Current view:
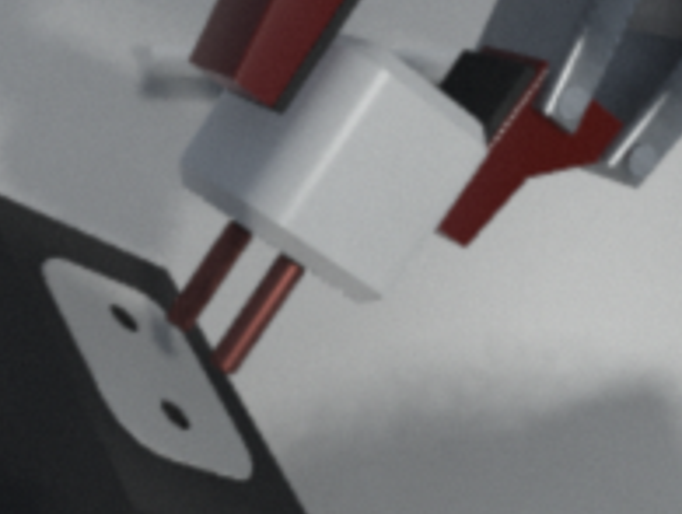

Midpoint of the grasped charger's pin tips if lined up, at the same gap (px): (178, 336)

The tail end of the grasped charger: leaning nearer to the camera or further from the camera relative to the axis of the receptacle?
Further

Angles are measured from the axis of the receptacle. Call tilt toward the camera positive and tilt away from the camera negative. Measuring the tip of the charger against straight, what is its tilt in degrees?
+16°
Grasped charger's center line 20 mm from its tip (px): (276, 228)

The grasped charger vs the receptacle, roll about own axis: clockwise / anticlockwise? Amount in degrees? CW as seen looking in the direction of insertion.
23 degrees clockwise

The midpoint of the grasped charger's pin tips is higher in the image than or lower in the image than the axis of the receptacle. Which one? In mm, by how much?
3 mm lower

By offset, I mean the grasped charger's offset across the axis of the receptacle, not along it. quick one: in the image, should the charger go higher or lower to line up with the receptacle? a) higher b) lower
a

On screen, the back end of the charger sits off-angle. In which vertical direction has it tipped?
Up

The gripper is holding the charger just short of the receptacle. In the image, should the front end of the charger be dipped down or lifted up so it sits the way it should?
up
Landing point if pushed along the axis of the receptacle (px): (167, 375)

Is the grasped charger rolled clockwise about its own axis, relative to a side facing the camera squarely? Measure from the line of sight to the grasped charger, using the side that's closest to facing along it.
No
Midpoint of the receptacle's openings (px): (149, 365)
